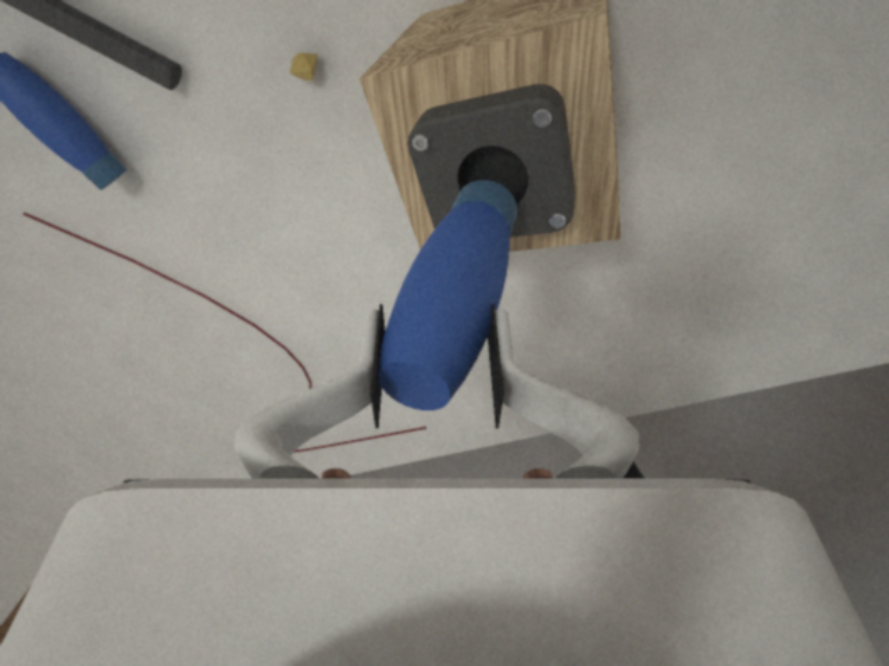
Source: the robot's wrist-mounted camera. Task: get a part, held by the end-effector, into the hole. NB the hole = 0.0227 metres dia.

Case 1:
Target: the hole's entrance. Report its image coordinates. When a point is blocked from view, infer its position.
x=492, y=180
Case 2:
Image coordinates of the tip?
x=486, y=207
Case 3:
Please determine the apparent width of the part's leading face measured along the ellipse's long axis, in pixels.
59
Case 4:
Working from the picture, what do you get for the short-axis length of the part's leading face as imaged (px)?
50
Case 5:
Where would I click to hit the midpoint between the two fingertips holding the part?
x=437, y=322
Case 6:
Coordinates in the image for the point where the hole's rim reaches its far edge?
x=483, y=210
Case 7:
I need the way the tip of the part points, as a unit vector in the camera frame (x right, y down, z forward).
[0.28, -0.71, 0.64]
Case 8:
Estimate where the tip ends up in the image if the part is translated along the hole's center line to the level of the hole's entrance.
x=490, y=194
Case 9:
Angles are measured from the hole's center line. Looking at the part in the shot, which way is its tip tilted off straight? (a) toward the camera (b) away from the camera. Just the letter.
a
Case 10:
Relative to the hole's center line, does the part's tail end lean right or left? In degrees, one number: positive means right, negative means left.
-3
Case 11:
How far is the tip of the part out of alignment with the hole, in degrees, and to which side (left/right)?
3 degrees, right
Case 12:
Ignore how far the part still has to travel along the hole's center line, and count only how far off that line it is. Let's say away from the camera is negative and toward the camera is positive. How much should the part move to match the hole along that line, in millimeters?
+4.9 mm
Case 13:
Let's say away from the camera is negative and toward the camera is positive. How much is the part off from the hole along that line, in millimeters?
-4.9 mm
